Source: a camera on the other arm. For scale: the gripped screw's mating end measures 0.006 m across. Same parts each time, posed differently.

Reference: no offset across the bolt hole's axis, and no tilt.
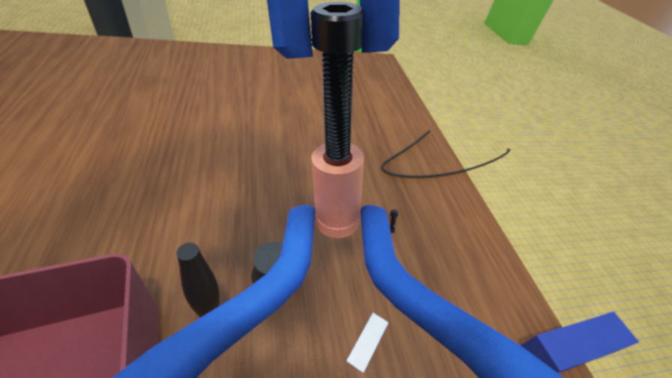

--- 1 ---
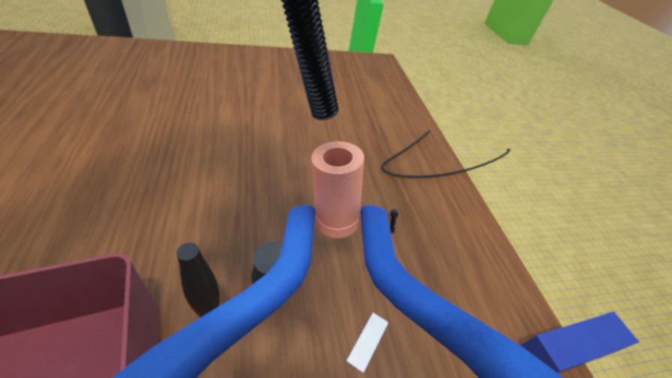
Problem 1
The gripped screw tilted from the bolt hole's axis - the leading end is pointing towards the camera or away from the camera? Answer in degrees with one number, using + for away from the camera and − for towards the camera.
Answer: 5
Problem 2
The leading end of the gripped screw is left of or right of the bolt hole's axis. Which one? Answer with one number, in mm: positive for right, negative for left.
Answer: -2.6
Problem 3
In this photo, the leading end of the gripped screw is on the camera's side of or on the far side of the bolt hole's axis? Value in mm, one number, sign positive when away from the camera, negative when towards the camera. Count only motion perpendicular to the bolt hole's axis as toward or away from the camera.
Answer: -0.6
